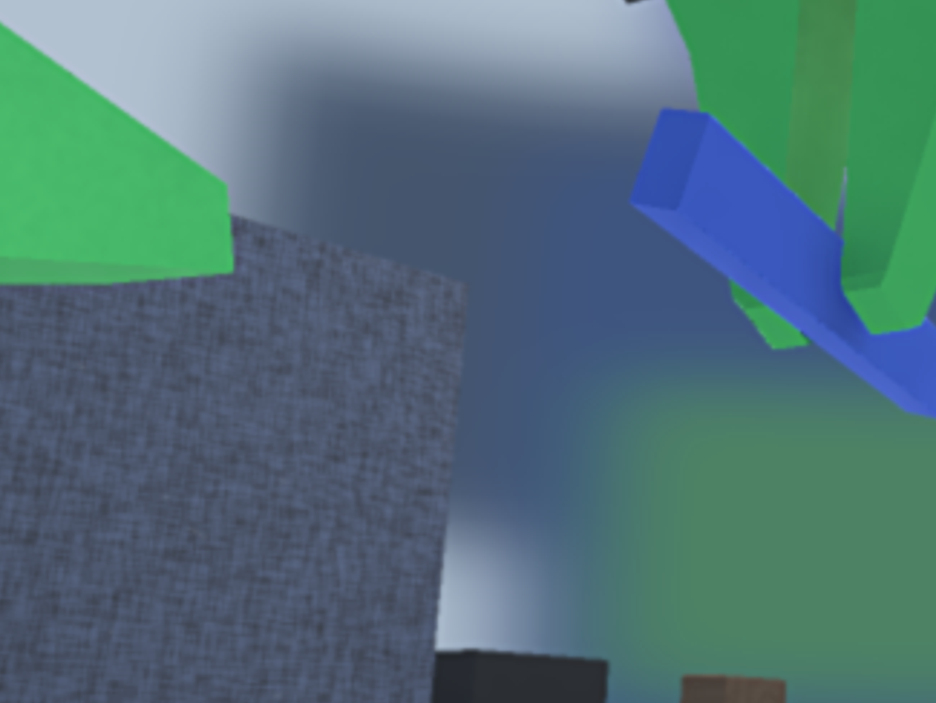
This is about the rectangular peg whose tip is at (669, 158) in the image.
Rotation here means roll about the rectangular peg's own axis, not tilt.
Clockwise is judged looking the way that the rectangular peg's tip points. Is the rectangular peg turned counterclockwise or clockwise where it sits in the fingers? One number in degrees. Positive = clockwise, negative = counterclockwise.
-19.1
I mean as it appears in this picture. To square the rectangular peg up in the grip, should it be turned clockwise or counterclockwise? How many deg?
counterclockwise, 19.1°
